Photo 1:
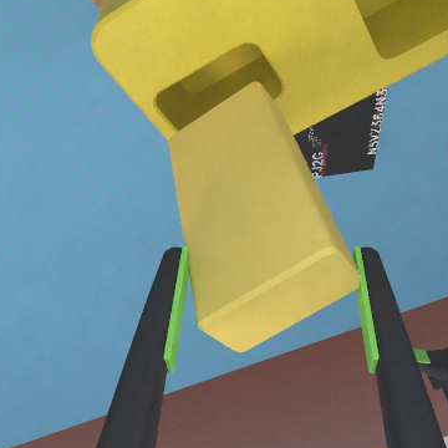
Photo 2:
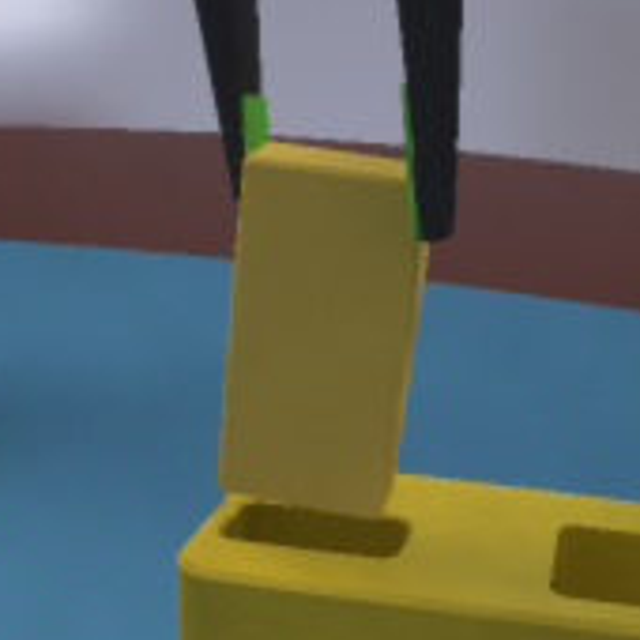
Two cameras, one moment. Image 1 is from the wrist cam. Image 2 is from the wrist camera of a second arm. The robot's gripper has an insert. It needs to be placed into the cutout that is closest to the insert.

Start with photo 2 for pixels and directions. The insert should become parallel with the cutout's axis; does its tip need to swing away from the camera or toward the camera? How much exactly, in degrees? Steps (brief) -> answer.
If it were straight, the insert would be seen about 68° from end-on
It's seen about 62° from end-on
Its back end leans 68 - 62 = 6° toward the camera, so its tip points away from the camera
Answer: Toward, 6°

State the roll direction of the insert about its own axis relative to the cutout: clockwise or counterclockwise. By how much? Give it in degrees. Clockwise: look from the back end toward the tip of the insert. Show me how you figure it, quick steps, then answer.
Across its tip, its midline runs from (231, 474) to (382, 503)
Matched to the cutout, that would run from (231, 472) to (382, 505)
So it's rolled about 2° counterclockwise
Answer: Counterclockwise, 2°

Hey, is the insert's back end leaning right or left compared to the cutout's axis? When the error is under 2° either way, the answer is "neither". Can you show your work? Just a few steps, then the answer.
Tip at (306, 488)
50 mm back along its center line: (329, 288)
If it were straight, that would be at (311, 281)
The difference has a component of 18.0 px right
At about 4.53 px/mm, that's 18.0 / 4.53 = 4.0 mm
Its back end leans asin(4.0 / 50) = 5° that way, so its tip points left
Answer: Right

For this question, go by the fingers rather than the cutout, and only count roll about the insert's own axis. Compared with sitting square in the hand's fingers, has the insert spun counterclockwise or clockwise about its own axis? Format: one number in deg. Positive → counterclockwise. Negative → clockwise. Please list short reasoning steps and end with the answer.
Across its tip, its midline runs from (231, 474) to (382, 503)
Square in the fingers, that would run from (252, 459) to (364, 520)
So it's rolled about 31° counterclockwise
Answer: 31

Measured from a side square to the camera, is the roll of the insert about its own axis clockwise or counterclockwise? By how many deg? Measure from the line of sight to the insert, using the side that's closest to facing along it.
Clockwise, 10°

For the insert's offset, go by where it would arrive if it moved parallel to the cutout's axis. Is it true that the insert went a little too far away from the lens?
No

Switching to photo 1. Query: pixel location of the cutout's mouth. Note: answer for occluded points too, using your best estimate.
(219, 96)

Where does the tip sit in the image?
(225, 127)

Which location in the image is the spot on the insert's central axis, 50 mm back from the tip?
(256, 224)

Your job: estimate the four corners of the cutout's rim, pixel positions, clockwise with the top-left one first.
(149, 99), (253, 38), (287, 93), (189, 146)

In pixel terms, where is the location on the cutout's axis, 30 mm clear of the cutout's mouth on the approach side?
(222, 142)

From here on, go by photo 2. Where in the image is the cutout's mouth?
(317, 526)

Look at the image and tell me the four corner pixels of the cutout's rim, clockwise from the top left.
(246, 497), (415, 518), (396, 559), (214, 535)

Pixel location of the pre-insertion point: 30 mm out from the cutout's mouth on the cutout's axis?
(320, 410)

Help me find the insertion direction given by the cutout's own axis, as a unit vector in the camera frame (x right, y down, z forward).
[-0.03, 0.90, 0.43]

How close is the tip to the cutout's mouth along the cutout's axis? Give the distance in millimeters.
12.0 mm

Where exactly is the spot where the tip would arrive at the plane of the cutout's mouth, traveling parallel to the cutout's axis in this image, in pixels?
(305, 535)

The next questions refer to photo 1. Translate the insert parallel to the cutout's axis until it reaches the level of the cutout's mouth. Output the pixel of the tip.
(224, 109)
